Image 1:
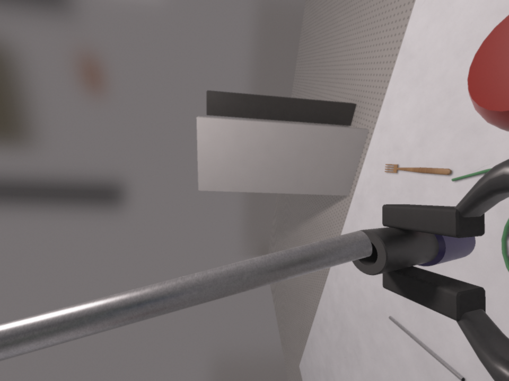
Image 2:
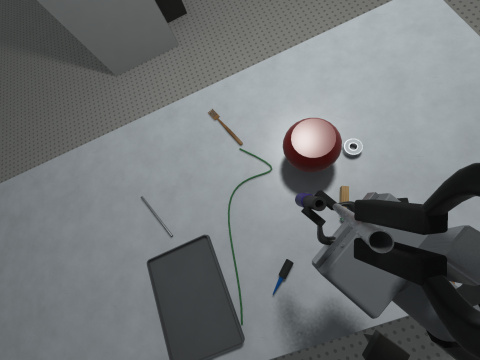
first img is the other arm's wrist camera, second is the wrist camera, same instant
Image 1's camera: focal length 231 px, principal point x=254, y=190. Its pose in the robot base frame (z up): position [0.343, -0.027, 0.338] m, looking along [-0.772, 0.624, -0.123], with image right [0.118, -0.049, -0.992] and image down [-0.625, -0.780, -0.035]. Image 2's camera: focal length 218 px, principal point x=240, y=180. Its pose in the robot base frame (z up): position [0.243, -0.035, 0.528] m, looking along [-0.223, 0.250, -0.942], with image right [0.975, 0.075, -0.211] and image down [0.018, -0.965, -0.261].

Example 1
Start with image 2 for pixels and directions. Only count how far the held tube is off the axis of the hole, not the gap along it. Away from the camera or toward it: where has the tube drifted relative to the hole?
Away from it
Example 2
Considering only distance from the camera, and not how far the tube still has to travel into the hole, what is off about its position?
It is too far from the camera
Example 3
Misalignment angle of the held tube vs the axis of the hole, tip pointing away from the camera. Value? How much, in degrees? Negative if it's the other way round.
21
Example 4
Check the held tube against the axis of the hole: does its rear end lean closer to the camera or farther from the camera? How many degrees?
21 deg closer
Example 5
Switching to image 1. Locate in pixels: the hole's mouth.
x=365, y=252
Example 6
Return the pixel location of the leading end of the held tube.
x=363, y=243
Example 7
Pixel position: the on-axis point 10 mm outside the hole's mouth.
x=345, y=255
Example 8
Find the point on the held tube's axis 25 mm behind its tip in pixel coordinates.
x=277, y=266
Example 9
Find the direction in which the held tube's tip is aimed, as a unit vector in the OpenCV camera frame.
[0.96, -0.20, 0.17]
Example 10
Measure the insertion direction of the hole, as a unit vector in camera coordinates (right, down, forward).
[0.89, 0.01, 0.46]
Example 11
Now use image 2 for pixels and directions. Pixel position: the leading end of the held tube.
x=336, y=207
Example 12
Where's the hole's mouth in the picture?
x=319, y=204
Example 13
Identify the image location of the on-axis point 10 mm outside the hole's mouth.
x=323, y=205
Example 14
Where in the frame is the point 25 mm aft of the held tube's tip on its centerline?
x=339, y=209
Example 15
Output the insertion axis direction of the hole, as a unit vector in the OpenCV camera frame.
[-0.03, 0.01, 1.00]
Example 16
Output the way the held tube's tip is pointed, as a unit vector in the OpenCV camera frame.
[0.33, 0.05, 0.94]
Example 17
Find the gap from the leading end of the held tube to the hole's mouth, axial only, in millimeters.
13.9
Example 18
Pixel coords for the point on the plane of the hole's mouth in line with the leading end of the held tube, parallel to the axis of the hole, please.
x=330, y=205
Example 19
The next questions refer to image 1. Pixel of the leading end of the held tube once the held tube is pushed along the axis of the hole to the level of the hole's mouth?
x=393, y=239
